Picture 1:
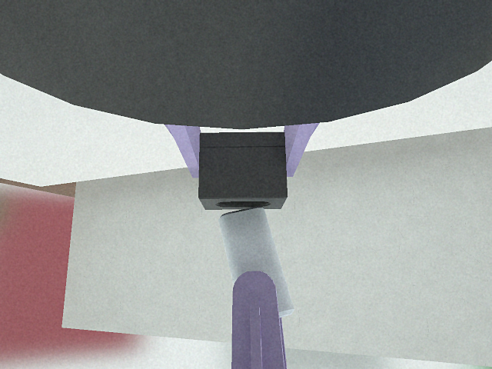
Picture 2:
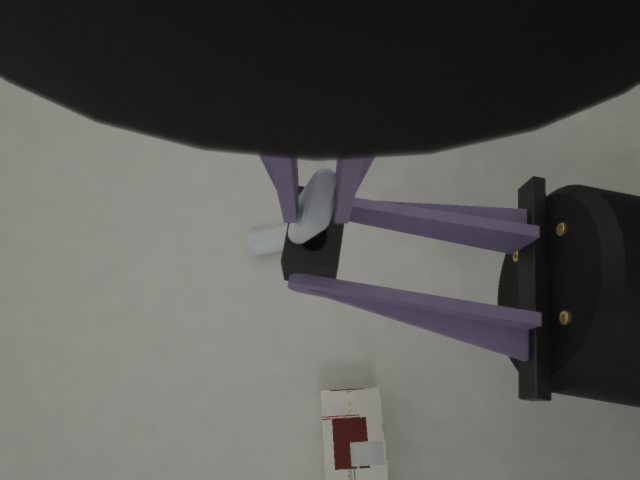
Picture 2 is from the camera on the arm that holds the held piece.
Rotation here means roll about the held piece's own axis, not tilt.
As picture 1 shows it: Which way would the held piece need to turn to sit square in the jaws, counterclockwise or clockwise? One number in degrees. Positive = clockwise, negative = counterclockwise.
-13.7
